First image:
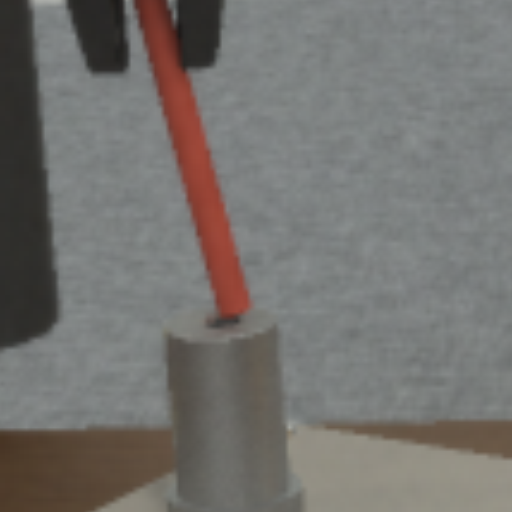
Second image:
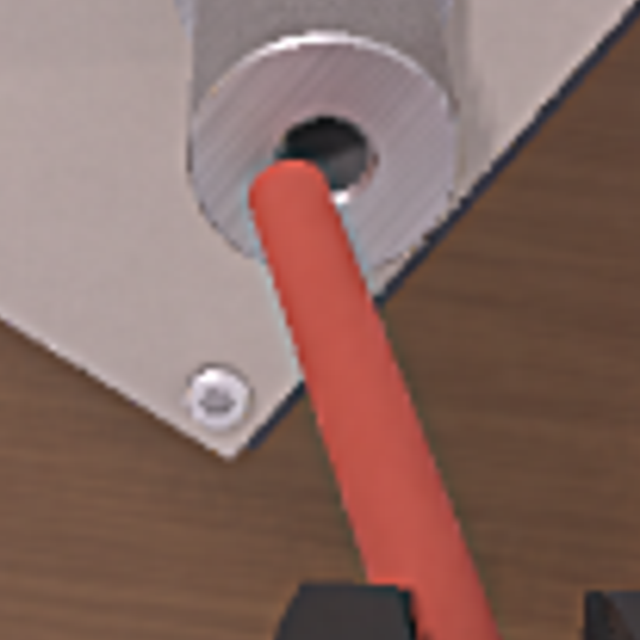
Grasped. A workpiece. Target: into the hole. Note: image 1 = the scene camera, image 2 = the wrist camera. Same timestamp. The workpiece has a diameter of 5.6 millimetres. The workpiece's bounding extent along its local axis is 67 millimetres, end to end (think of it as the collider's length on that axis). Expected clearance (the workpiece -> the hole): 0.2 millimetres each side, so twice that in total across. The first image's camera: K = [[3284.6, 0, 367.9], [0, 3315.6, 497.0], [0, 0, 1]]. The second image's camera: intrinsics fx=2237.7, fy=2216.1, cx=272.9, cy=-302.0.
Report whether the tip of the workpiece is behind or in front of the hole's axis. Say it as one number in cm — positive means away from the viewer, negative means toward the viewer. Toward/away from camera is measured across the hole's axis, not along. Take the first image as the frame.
0.20

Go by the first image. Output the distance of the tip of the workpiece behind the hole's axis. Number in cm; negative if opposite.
0.20

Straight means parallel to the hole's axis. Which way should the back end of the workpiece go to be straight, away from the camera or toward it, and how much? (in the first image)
Toward the camera, 5 degrees.

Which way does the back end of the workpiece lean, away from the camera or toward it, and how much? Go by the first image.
Away from the camera, 5 degrees.

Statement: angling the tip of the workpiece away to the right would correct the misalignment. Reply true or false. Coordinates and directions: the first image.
false

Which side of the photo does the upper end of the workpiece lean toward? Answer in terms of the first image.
The left.

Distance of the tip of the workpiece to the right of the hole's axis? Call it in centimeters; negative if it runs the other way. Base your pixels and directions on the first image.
0.27

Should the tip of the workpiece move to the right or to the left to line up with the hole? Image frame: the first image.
left
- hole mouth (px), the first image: [220, 321]
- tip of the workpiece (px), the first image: [235, 312]
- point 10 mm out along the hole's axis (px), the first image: [215, 262]
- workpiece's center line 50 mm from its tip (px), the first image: [155, 17]
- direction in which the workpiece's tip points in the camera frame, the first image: [0.25, 0.93, 0.26]
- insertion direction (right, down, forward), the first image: [0.06, 0.94, 0.34]
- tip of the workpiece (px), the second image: [287, 191]
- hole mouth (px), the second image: [325, 160]
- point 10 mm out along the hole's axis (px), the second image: [330, 238]
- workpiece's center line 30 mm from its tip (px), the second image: [393, 494]
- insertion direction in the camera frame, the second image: [-0.01, -0.31, 0.95]
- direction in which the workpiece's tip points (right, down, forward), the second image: [-0.20, -0.38, 0.91]
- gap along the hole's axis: 0.07 cm
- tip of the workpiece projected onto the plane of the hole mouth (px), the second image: [287, 186]
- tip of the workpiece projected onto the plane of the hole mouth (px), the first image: [236, 316]

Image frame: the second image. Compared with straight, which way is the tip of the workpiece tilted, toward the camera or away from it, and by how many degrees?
Toward the camera, 5°
